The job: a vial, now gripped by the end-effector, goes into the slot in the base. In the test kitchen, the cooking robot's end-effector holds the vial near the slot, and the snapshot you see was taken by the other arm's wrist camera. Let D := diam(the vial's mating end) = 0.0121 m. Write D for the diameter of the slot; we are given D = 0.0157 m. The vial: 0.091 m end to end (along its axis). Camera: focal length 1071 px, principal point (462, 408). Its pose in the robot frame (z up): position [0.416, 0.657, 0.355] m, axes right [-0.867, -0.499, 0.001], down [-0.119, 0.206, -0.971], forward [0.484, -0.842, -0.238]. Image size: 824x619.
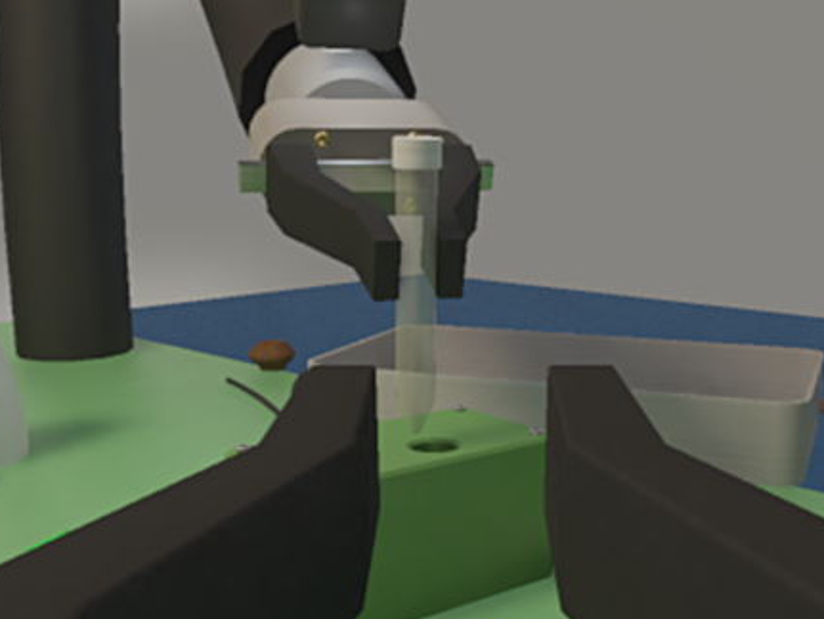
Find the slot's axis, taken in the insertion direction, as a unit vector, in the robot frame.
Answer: [0.00, 0.00, -1.00]
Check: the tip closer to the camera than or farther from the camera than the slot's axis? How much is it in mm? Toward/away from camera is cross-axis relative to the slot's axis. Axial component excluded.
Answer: Hard to tell from this view: probably between 2.0 mm closer and 8.0 mm farther. A closer look or another angle would help.
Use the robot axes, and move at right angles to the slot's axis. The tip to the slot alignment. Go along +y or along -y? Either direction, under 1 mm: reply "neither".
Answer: -y
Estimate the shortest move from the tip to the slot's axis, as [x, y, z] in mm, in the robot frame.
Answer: [-5.6, -2.3, 0.0]
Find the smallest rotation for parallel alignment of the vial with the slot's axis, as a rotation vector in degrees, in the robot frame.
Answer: [2, 3, 0]
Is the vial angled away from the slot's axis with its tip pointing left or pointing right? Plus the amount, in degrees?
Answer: 1° left
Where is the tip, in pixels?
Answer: (415, 432)
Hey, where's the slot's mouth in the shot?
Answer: (434, 445)
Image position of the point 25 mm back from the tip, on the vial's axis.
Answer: (415, 356)
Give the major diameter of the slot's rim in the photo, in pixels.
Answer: 49
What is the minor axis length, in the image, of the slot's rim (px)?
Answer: 13
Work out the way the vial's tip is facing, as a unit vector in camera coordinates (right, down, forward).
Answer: [-0.02, 0.95, 0.30]
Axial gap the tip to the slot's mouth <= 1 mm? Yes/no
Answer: No
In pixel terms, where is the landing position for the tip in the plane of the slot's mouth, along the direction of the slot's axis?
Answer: (415, 444)
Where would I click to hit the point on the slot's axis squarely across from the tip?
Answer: (434, 433)
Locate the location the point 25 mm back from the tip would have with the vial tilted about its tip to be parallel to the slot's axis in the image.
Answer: (414, 355)
